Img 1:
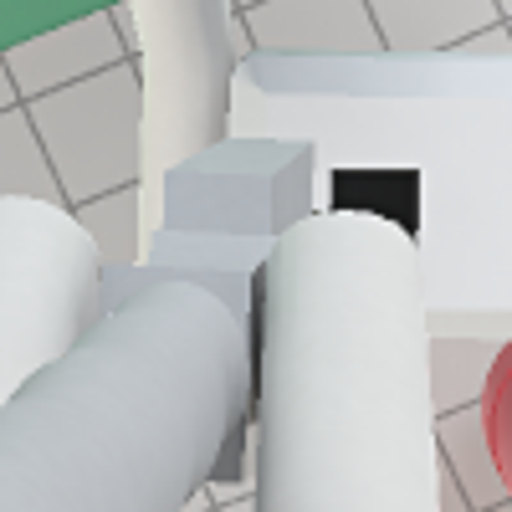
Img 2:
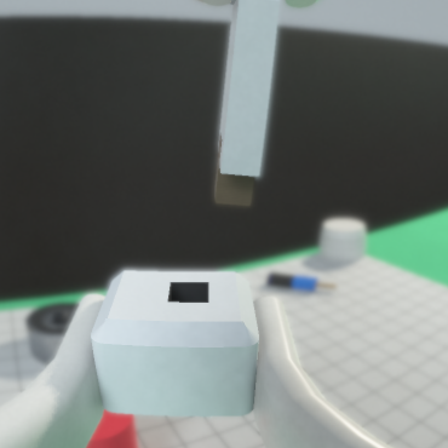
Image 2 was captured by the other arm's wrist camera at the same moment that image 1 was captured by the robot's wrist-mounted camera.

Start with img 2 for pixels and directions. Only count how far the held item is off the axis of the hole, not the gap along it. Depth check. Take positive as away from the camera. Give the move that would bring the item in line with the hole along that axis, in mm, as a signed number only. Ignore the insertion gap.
-0.6
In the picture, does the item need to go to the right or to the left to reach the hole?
It needs to go to the left.
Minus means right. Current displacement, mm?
-5.9 mm
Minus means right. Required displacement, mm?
5.9 mm
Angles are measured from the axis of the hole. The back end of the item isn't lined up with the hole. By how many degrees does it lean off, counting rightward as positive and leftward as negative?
+6°
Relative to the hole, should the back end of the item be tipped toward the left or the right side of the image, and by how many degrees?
Toward the left side, 6 degrees
